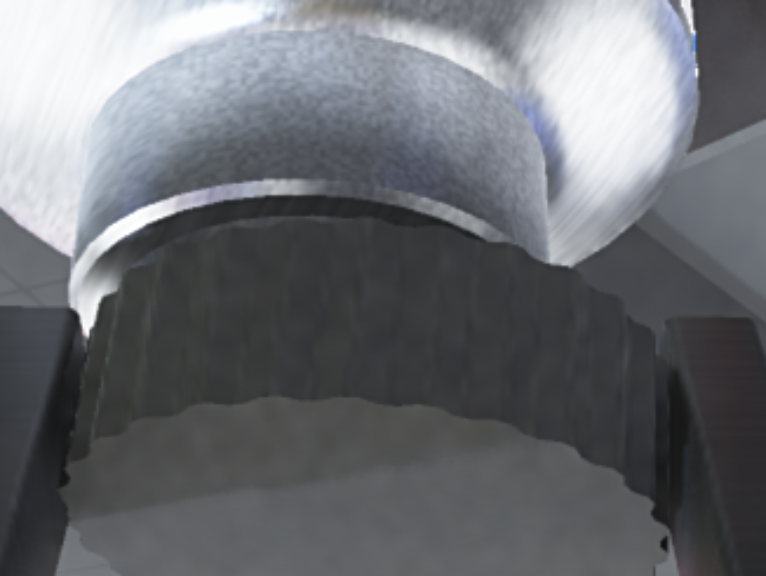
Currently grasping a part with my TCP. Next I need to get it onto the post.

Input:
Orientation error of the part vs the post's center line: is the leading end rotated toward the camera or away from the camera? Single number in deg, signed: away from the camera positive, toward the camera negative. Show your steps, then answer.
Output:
If it were straight, the part would be seen about 62° from end-on
It's seen about 62° from end-on
Its rear end leans 62 - 62 = 0°
Answer: 0
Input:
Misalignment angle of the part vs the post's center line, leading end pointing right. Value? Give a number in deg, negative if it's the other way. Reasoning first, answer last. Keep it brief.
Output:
Leading end at [380, 379]
10 mm back along its center line: [368, 494]
If it were straight, that would be at [378, 495]
The difference has a component of 10.2 px left
At about 13.18 px/mm, that's 10.2 / 13.18 = 0.8 mm
Its rear end leans asin(0.8 / 10) = 5° that way, so its leading end points right
Answer: 5
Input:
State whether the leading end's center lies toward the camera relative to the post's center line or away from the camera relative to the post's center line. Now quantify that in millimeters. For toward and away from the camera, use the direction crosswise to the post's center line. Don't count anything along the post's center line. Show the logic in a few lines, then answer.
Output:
Leading end at [380, 379], post at [312, 324]
Gap along the axis ≈ 6.4 mm
Pushed straight on, it lands at [381, 308]
Its miss has a component of 17.2 px toward the camera
Scale that way ≈ 6.14 px/mm
Offset = 17.2 / 6.14 = 2.8 mm
Answer: Toward, 2.8 mm
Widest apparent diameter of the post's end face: 463 px
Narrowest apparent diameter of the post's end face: 230 px
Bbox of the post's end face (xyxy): [79, 194, 541, 426]
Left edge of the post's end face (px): [80, 318]
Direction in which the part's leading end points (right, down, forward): [0.06, -0.86, 0.50]
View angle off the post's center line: 60°
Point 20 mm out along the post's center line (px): [304, 552]
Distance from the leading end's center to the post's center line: 6.2 mm
